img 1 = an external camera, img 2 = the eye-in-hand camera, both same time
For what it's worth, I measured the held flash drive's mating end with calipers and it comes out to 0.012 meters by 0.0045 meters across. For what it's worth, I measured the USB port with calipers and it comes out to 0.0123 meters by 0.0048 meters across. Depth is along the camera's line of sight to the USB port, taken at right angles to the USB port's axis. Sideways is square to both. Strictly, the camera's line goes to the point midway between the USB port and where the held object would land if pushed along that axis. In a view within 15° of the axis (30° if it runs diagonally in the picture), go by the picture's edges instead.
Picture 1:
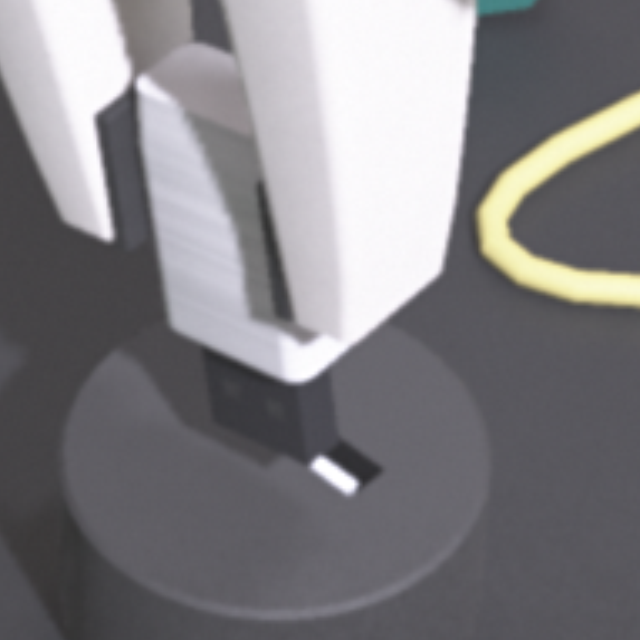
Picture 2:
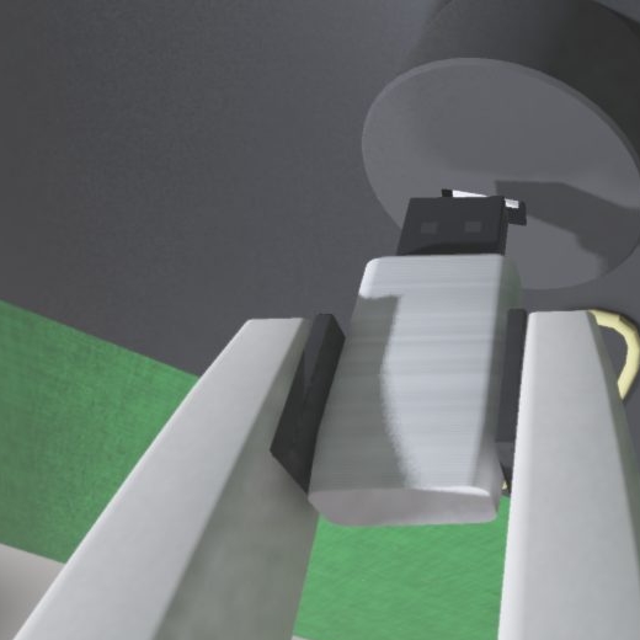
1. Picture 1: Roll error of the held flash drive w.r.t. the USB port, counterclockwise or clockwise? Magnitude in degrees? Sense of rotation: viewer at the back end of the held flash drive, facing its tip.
4° counterclockwise
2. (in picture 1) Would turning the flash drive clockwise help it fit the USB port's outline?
Yes.
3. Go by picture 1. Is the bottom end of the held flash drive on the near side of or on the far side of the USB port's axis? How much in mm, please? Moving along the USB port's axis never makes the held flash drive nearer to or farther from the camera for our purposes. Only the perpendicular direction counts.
5.1 mm to the near side
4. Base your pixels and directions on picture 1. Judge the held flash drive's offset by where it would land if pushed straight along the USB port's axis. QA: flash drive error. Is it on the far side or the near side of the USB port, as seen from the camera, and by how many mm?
Near side, 5.1 mm
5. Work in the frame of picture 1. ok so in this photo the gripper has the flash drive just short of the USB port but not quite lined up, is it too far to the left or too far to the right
too far to the left
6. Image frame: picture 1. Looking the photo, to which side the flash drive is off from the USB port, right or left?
Left
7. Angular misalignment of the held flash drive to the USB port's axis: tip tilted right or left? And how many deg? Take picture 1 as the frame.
8° right
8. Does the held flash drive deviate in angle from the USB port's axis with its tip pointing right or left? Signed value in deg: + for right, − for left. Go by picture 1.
8
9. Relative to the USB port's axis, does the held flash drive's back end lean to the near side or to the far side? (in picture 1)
Far side
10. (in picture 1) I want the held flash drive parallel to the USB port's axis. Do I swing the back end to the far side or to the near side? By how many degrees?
8° to the near side
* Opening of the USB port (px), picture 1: (321, 449)
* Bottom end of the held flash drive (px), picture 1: (276, 433)
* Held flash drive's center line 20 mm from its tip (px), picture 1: (251, 263)
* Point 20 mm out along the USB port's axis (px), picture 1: (327, 302)
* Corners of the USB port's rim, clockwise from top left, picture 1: (256, 428), (292, 401), (386, 470), (350, 497)
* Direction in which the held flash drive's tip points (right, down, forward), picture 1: [0.16, 0.76, 0.64]
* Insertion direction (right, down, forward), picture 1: [0.03, 0.66, 0.75]
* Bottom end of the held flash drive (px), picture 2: (460, 208)
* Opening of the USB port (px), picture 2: (484, 207)
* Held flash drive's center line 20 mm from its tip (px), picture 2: (437, 334)
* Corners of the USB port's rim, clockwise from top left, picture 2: (440, 188), (525, 201), (526, 226), (445, 213)
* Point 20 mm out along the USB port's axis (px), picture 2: (437, 314)
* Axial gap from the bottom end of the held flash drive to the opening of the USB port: 7.6 mm
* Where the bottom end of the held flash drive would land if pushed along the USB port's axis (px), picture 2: (478, 171)
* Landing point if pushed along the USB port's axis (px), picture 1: (274, 487)
